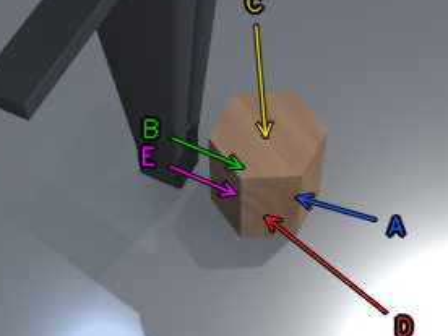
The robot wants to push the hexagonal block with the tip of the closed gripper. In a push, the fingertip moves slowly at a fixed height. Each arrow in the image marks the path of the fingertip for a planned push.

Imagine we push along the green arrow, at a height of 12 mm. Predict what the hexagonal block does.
It slides along with almost no turn.
